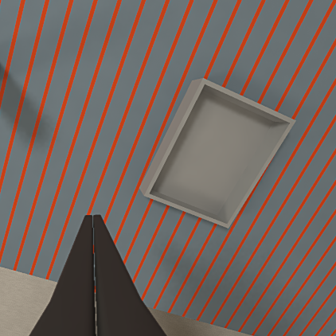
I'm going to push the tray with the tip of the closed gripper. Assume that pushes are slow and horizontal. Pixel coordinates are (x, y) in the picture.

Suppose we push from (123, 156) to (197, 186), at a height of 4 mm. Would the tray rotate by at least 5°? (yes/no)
yes
